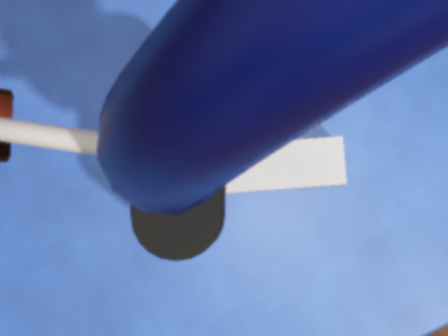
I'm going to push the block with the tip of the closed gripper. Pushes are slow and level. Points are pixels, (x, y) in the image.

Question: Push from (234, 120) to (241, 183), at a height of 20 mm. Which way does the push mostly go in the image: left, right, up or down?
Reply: down

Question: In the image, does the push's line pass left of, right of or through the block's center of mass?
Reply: Left of it

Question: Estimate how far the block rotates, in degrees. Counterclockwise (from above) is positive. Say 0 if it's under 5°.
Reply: 45
